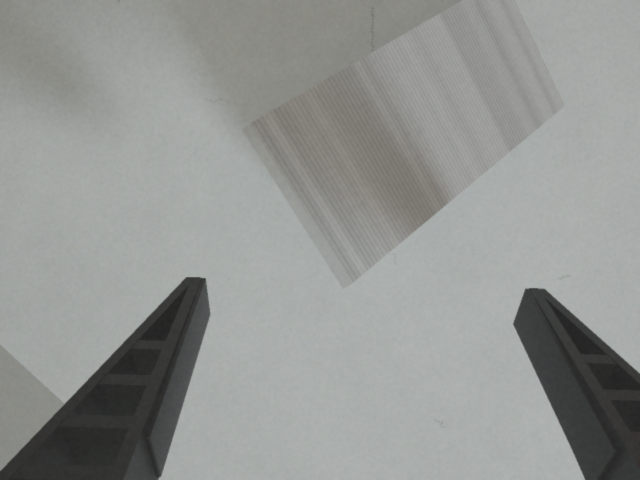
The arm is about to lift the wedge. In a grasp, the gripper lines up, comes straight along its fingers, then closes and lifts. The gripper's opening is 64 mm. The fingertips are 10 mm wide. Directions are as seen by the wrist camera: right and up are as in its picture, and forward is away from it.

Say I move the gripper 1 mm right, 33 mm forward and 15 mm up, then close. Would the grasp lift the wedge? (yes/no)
no
